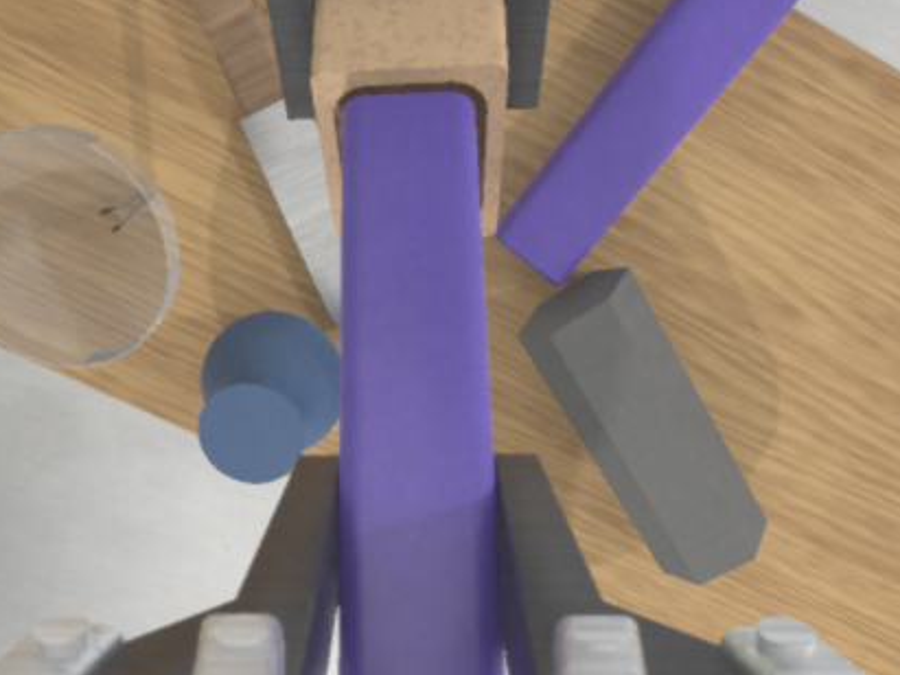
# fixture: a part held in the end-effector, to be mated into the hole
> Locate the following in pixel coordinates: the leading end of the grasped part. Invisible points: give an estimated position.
(408, 156)

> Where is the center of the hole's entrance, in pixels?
(412, 163)

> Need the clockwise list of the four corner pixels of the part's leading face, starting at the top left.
(347, 96), (468, 91), (460, 208), (357, 212)

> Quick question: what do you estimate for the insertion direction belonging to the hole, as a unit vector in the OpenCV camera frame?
[0.01, -0.93, 0.38]

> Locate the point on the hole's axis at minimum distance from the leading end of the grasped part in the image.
(412, 170)

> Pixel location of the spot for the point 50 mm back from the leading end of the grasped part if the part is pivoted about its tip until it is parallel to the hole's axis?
(408, 448)

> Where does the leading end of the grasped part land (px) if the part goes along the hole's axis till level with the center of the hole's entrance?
(408, 149)

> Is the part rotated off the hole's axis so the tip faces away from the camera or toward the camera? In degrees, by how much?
Toward, 2°

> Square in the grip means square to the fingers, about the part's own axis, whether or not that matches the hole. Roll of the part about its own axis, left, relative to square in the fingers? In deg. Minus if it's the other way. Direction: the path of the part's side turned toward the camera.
0

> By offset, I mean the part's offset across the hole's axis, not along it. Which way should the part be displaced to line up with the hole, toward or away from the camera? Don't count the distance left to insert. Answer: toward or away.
away

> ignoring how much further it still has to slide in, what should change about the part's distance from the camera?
make it farther

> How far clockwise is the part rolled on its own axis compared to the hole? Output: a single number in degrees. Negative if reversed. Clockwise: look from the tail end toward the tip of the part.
2

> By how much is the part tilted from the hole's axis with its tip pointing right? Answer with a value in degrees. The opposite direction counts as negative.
-1

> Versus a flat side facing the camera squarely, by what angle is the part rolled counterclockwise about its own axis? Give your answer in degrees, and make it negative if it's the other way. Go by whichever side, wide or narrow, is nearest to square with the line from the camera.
0
